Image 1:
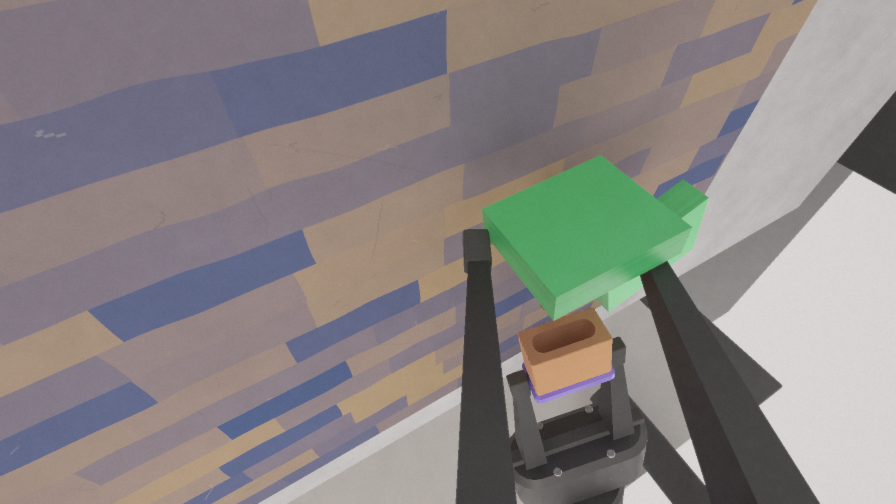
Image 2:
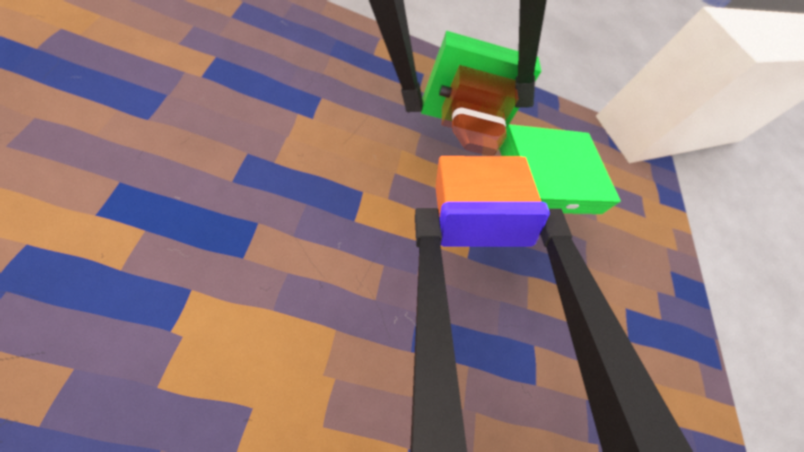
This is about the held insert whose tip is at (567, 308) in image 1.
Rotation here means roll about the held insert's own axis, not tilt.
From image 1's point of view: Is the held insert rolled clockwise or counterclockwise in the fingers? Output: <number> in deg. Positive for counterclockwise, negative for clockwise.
26

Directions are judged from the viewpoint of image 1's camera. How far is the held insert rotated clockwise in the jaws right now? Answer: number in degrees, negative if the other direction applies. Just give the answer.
-26

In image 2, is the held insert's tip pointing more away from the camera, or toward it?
Toward
